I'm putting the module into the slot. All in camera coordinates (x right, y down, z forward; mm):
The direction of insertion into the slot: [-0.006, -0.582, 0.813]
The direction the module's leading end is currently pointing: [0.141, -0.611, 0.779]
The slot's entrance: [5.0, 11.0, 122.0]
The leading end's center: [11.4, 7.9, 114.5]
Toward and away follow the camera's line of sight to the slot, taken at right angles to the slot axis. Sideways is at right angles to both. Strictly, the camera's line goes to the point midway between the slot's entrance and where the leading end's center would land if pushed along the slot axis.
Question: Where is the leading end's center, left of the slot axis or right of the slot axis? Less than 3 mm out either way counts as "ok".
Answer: Right
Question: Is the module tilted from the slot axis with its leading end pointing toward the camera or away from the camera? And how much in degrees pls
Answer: 2° toward
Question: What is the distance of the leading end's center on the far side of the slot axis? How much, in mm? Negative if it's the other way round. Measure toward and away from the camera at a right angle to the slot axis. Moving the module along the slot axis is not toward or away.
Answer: -6.2
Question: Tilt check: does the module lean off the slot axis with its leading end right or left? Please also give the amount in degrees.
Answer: 9° right
